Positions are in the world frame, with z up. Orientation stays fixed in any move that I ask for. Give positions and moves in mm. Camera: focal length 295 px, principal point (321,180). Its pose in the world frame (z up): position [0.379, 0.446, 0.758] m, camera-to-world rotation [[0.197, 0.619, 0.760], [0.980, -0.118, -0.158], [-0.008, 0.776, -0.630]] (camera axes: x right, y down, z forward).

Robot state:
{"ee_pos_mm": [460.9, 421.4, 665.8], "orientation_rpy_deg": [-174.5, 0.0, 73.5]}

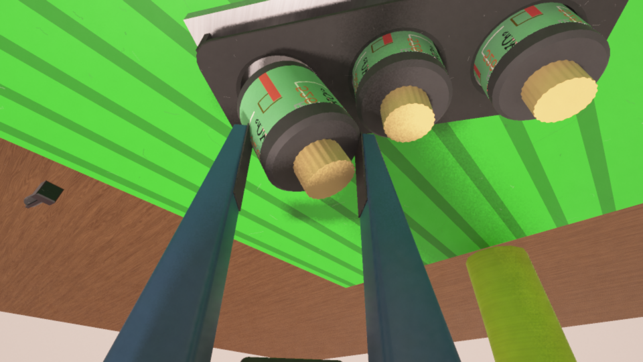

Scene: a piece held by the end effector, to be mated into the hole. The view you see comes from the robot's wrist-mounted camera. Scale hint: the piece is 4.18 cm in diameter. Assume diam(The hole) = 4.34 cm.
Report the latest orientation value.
[-174.5, 0.0, 73.5]
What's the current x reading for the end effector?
460.9
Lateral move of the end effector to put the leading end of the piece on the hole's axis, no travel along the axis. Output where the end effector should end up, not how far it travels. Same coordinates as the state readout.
[467.5, 419.5, 665.8]
